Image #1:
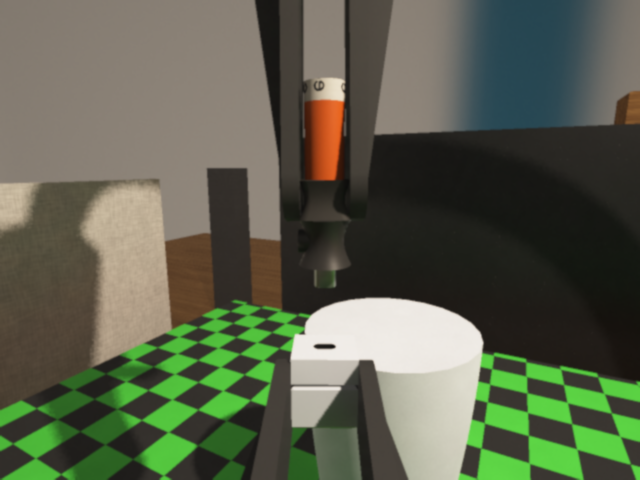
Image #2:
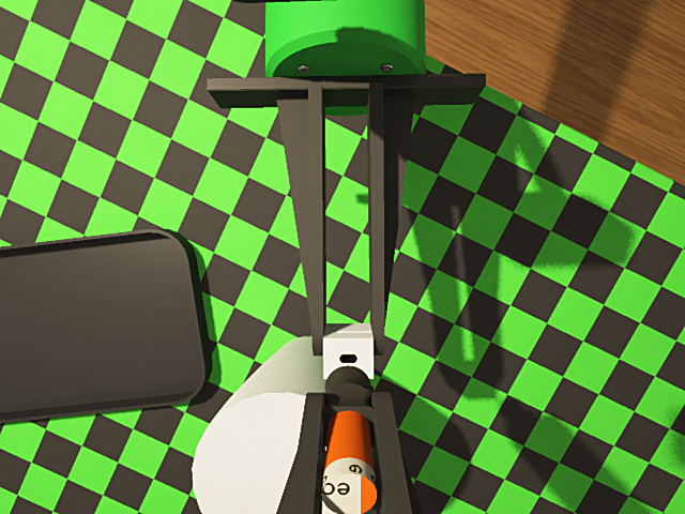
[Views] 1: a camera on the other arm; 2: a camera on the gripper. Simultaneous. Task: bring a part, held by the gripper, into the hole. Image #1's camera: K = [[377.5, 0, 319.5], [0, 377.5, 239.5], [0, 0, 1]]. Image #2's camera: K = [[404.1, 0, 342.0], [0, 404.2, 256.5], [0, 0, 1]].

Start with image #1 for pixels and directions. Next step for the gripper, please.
It's lined up and straight, so guide it straight in.
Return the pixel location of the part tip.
(325, 286)
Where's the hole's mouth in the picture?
(324, 346)
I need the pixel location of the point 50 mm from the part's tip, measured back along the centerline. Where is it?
(324, 116)
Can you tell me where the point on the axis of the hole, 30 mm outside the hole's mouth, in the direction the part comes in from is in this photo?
(324, 254)
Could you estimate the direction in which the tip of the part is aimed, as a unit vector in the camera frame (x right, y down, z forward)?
[0.01, 0.98, 0.18]
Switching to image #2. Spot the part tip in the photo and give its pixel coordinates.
(348, 379)
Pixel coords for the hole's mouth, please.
(348, 358)
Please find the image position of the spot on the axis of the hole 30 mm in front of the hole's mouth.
(348, 390)
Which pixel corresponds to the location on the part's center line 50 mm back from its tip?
(349, 467)
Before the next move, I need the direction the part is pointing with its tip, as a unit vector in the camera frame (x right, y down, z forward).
[0.01, -0.11, 0.99]
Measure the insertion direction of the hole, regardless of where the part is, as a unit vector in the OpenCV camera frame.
[0.01, -0.10, 0.99]
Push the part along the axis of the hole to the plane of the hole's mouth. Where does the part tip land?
(348, 359)
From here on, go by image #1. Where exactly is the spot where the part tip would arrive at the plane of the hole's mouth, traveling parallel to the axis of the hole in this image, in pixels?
(325, 346)
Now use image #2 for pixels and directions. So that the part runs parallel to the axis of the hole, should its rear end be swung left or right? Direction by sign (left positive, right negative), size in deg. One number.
0.3
